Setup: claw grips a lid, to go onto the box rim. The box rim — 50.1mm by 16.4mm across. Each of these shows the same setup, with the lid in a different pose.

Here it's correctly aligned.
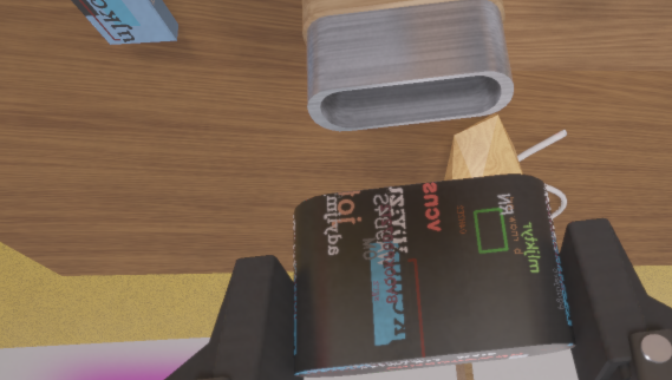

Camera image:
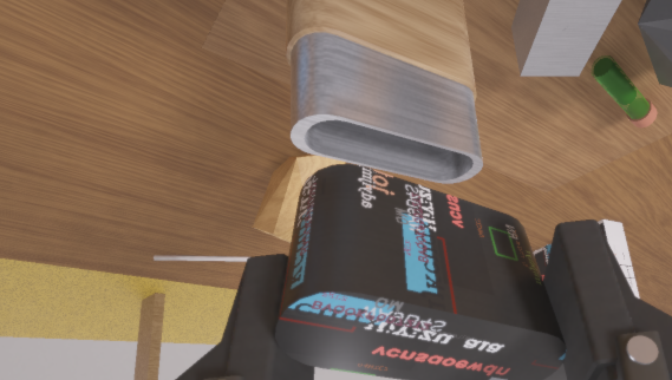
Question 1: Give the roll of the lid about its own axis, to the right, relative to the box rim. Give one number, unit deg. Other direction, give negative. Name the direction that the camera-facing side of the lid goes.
-5
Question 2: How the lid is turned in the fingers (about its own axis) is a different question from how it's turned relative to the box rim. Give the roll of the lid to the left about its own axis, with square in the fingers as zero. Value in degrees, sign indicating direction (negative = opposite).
-31
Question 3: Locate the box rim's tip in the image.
(395, 154)
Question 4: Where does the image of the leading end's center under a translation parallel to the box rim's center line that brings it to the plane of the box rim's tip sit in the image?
(413, 157)

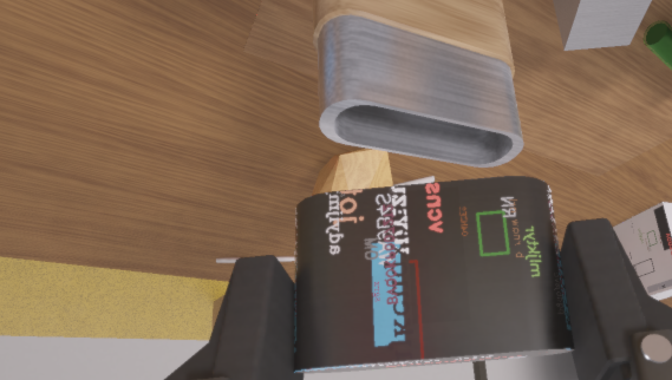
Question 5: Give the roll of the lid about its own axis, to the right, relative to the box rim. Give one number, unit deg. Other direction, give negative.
-29
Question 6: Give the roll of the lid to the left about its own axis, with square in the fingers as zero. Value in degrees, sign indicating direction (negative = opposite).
0
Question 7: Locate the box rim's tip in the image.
(429, 138)
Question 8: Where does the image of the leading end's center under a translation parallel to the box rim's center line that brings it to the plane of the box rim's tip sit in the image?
(417, 142)

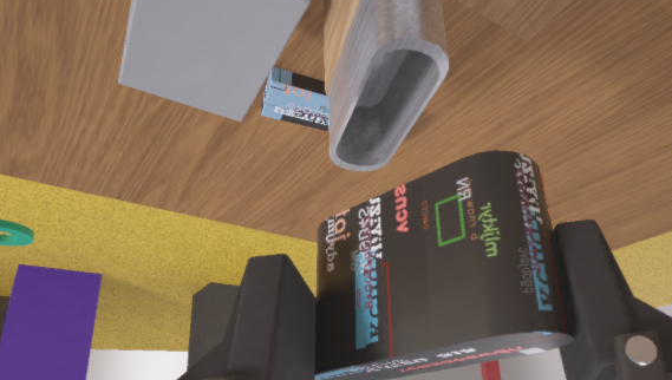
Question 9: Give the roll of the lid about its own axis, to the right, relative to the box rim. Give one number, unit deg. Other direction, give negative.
30
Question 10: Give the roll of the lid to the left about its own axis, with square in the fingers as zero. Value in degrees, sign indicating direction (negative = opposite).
30
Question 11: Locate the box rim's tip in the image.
(382, 117)
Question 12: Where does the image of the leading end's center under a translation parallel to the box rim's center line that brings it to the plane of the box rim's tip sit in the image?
(413, 120)

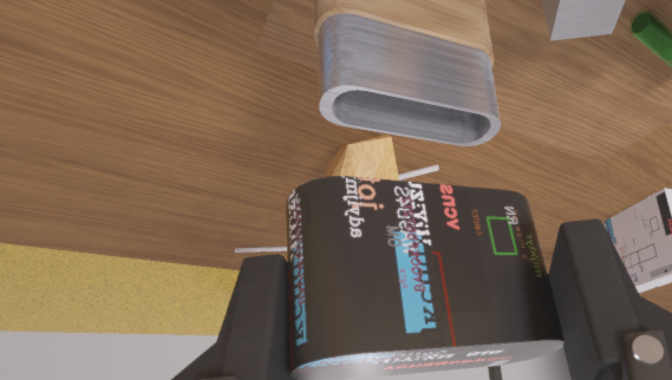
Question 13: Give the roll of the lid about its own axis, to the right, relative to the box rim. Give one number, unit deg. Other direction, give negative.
-2
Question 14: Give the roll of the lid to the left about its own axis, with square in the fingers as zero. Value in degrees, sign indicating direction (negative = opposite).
-25
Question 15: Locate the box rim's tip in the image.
(415, 119)
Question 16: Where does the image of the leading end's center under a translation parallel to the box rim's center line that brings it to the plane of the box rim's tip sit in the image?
(406, 98)

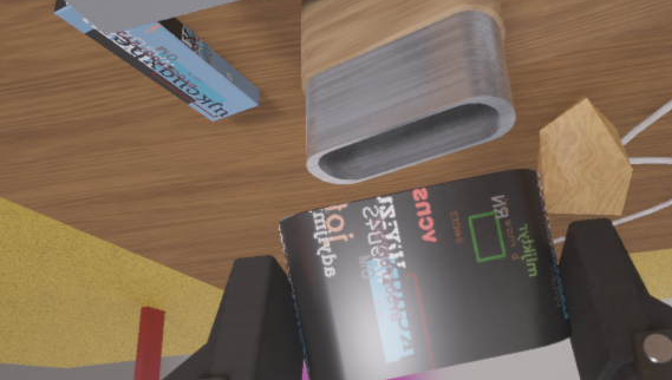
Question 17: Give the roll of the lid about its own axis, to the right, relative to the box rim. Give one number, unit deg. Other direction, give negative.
21
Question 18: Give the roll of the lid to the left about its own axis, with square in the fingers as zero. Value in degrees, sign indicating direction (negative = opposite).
-1
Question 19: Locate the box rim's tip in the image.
(406, 146)
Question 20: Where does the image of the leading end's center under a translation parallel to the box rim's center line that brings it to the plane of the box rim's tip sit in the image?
(405, 147)

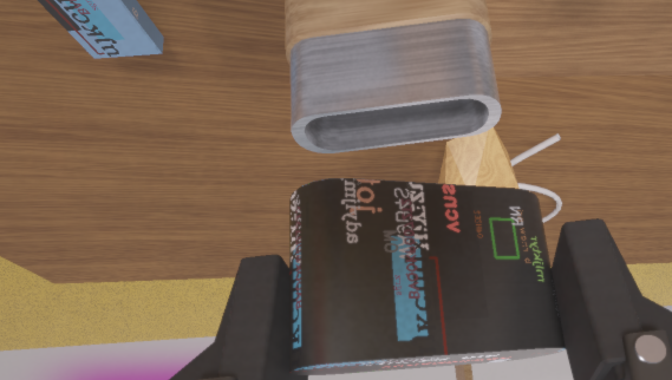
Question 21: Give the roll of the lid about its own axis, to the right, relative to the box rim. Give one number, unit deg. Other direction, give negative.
20
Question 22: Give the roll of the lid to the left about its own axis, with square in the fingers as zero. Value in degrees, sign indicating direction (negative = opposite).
-20
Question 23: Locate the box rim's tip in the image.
(397, 126)
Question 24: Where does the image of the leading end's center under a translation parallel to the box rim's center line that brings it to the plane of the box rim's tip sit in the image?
(412, 124)
